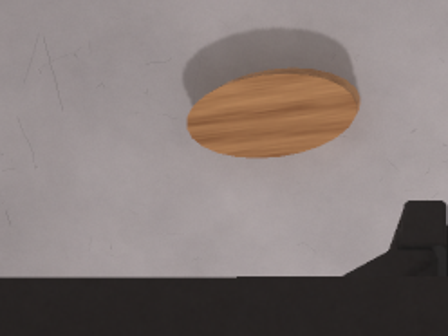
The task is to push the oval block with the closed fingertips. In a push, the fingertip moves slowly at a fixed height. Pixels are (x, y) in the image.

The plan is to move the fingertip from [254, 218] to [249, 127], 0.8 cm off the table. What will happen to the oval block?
It slides, and turns clockwise by about 15° (seen from above).
